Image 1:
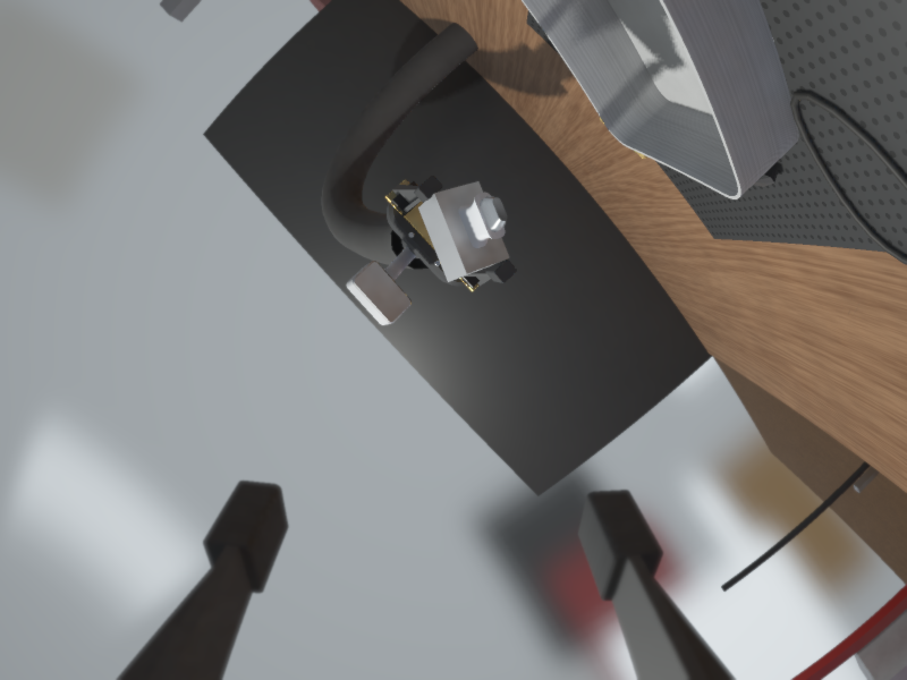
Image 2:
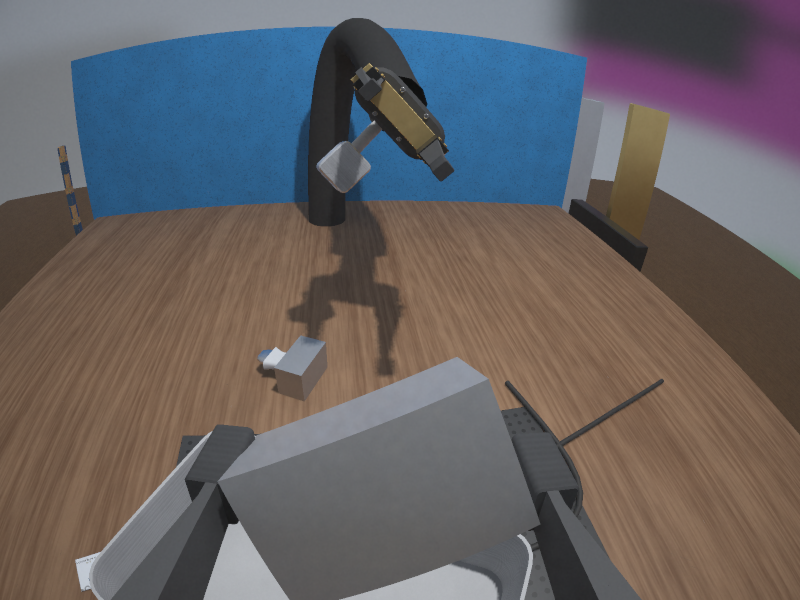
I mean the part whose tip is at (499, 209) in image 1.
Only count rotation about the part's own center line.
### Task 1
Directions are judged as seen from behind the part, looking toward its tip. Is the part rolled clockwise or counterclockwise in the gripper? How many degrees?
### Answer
counterclockwise, 24 degrees
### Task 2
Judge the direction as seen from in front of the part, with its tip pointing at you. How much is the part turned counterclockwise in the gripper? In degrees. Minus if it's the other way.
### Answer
-24
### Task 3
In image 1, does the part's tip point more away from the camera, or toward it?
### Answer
toward
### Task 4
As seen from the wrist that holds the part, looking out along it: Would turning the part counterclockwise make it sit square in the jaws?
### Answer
no
